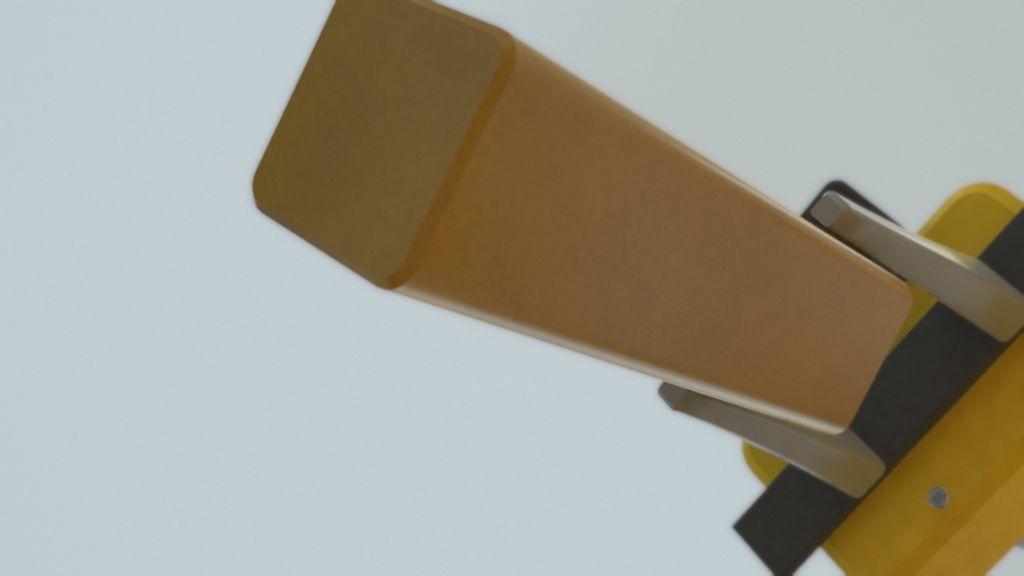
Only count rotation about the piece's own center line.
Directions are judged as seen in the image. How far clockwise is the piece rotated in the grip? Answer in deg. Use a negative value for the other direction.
-15.6
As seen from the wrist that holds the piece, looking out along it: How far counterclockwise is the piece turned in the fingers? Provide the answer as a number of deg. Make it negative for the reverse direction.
-15.6
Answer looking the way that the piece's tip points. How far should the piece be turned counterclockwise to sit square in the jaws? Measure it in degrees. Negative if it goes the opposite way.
15.6
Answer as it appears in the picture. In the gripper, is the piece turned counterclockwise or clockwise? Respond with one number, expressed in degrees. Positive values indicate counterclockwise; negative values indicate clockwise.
15.6
